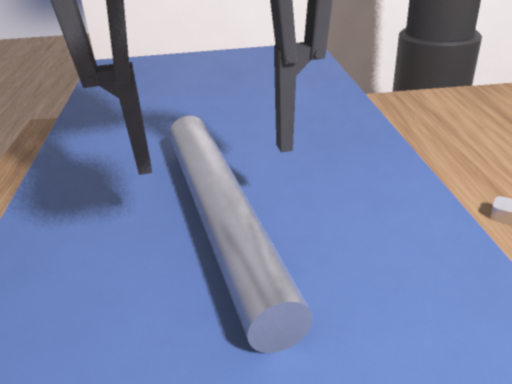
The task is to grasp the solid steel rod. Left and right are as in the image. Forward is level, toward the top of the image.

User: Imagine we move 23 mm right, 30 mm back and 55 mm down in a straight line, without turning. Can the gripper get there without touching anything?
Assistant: No.
